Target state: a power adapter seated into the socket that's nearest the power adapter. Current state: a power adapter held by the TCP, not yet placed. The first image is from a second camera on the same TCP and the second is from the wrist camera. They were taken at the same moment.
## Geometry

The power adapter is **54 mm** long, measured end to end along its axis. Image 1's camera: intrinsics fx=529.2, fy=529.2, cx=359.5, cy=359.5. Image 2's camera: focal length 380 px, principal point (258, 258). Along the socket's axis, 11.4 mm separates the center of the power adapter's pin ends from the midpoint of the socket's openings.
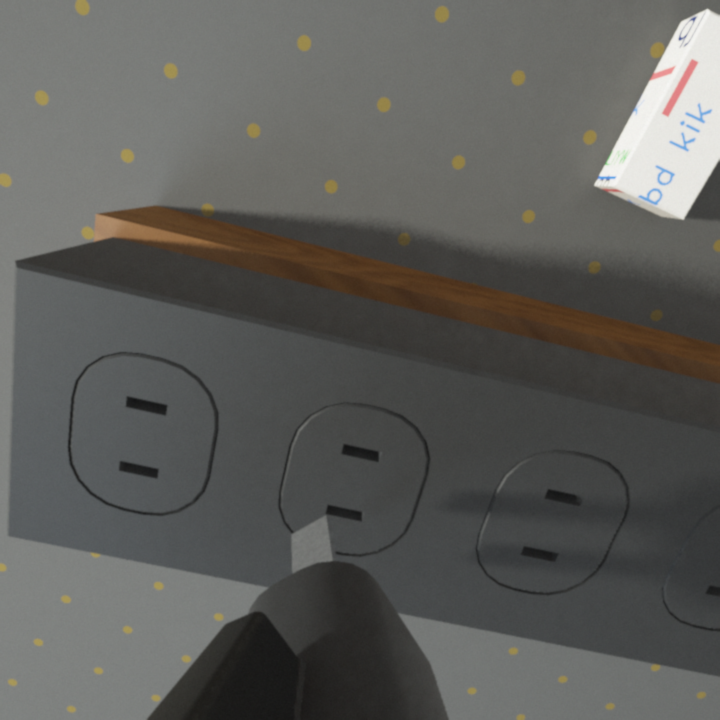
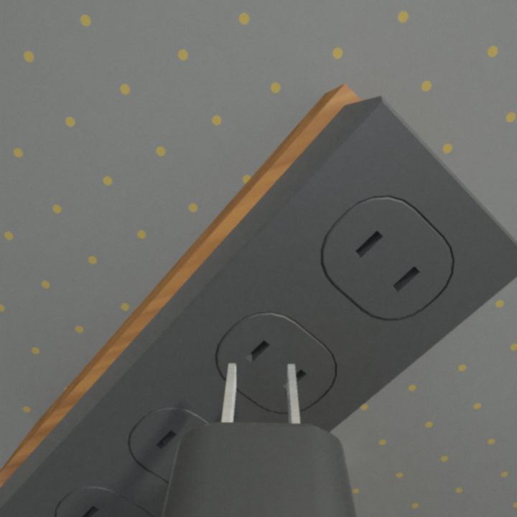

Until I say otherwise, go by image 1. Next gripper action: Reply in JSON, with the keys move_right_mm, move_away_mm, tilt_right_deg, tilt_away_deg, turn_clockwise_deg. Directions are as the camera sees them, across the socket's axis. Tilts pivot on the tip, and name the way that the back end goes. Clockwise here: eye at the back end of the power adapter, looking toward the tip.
{"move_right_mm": 3.1, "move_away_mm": -6.4, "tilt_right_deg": -8, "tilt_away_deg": 4, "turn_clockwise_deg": 42}
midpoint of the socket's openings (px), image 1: (353, 483)
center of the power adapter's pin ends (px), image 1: (330, 555)
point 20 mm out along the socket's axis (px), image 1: (350, 560)
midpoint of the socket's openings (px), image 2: (276, 365)
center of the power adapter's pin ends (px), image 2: (261, 373)
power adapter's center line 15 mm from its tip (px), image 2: (260, 432)
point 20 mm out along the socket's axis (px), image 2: (280, 424)
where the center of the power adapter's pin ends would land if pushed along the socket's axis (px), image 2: (261, 345)
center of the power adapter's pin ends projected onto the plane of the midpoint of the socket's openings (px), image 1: (334, 513)
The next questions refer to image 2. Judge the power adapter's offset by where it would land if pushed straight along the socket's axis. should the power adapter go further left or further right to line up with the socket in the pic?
further right
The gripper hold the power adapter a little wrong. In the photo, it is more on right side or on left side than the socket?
Left side
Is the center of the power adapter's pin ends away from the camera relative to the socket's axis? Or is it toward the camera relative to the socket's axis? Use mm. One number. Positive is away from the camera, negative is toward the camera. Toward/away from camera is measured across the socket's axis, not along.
-6.2
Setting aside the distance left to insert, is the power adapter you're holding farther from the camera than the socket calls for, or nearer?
Nearer
